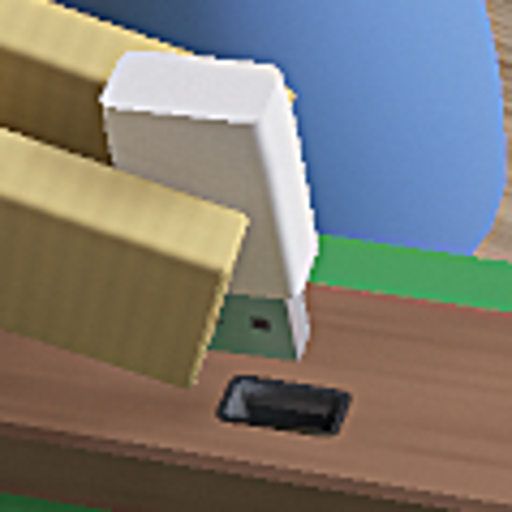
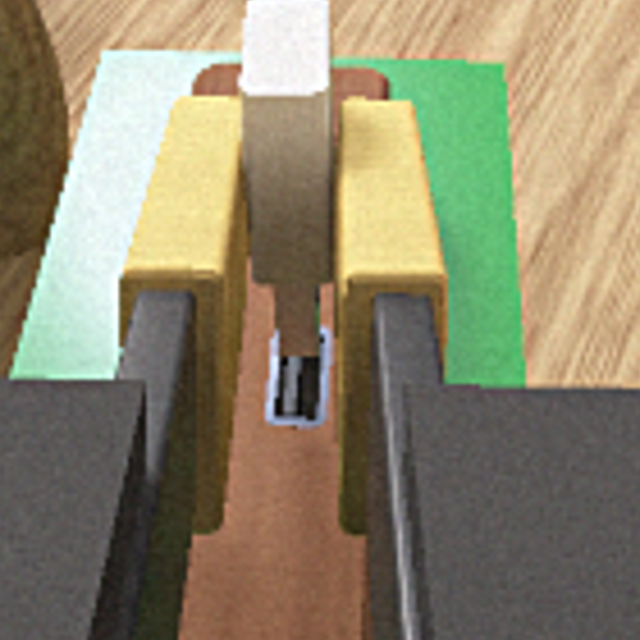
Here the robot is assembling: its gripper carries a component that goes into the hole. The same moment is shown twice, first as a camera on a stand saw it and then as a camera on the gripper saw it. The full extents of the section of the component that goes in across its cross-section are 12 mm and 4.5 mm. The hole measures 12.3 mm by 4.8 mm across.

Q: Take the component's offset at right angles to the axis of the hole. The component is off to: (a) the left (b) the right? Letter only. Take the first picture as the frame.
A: a
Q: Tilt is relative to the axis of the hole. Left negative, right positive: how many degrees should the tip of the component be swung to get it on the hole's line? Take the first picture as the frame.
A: 2°
